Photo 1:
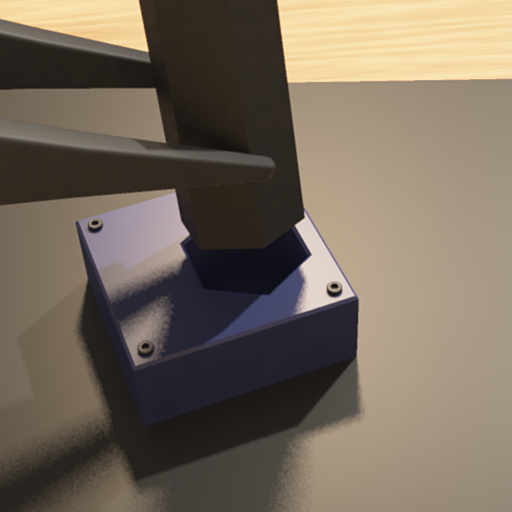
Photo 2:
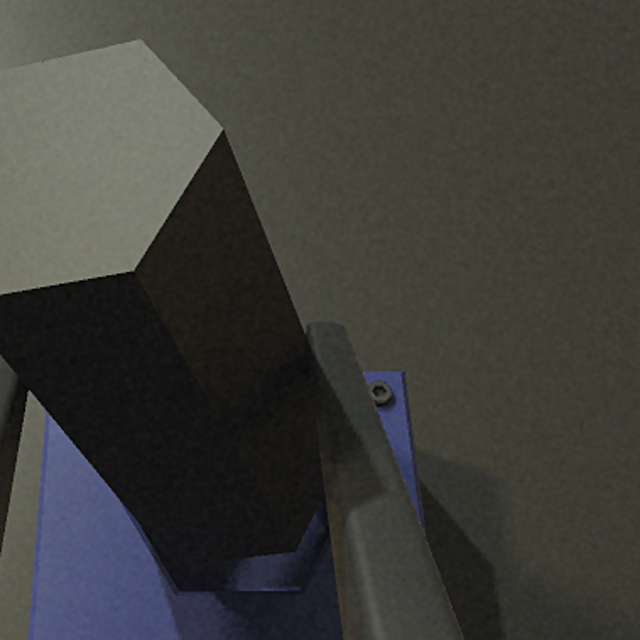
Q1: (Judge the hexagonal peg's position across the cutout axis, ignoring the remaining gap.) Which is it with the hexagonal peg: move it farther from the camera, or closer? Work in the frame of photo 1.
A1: Move it closer to the camera, 1.1 mm.
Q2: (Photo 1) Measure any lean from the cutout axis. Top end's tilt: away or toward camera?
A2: away
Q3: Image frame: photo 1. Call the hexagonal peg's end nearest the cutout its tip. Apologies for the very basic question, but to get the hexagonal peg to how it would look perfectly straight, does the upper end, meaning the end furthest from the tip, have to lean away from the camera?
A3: No
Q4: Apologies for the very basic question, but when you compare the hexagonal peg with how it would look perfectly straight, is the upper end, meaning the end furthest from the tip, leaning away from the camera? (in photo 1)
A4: Yes
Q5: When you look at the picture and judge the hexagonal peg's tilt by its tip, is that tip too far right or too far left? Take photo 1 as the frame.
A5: The tip is too far right.
